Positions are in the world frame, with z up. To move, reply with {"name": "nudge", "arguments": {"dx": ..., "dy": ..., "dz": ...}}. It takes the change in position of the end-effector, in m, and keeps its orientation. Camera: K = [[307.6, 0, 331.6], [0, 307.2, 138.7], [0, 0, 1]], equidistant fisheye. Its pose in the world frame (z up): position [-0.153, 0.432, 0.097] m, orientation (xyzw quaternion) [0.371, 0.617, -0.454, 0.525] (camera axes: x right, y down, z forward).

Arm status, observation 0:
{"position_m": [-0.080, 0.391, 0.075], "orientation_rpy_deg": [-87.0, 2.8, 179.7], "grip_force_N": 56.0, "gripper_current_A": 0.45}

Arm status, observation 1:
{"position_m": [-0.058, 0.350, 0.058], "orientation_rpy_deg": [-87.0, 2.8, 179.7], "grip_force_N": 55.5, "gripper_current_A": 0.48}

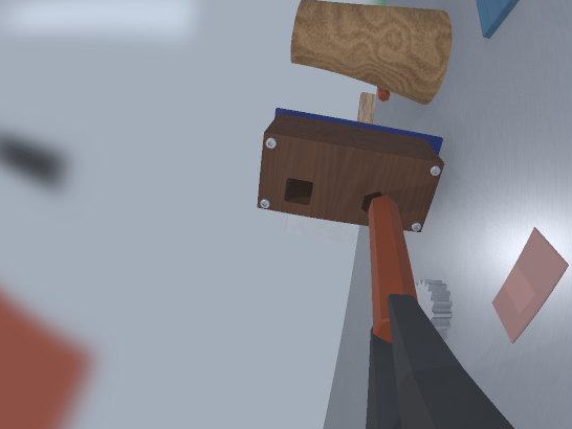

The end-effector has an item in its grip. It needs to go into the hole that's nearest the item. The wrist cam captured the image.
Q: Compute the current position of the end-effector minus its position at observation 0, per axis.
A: [0.022, -0.041, -0.017]
